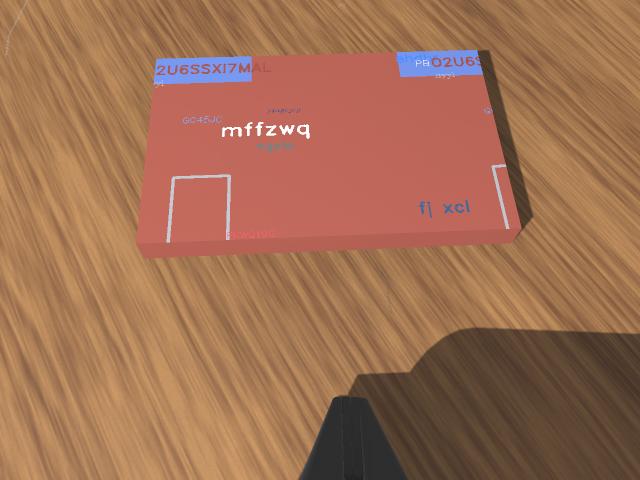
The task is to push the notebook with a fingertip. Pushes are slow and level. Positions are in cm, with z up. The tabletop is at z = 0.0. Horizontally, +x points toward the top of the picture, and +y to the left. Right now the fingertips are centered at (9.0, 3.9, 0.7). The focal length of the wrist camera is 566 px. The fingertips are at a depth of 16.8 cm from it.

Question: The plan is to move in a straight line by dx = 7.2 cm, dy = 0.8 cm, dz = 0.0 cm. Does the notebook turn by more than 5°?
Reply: No.

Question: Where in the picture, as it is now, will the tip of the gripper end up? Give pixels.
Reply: (323, 196)
